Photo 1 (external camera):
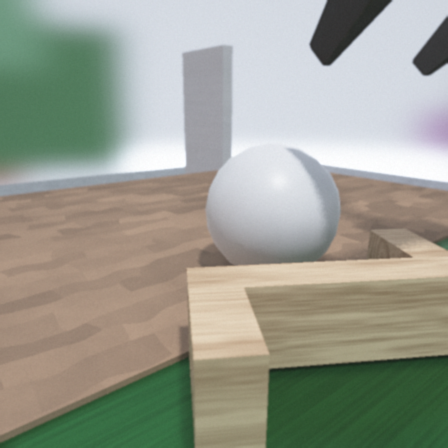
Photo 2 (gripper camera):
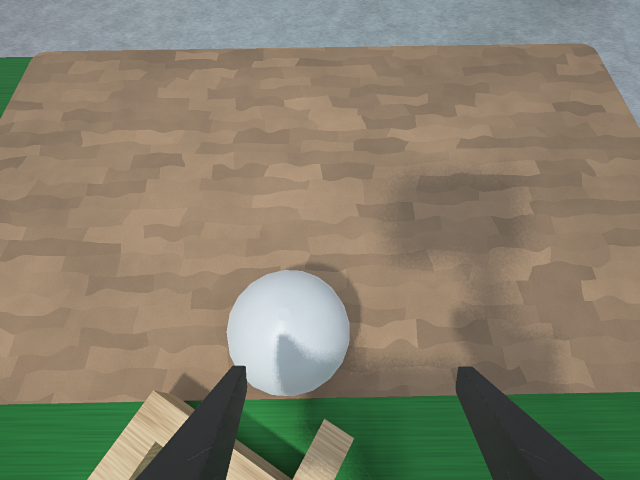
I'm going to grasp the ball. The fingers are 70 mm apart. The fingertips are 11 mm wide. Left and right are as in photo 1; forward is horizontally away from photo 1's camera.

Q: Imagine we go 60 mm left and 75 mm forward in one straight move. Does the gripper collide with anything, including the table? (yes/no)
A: no
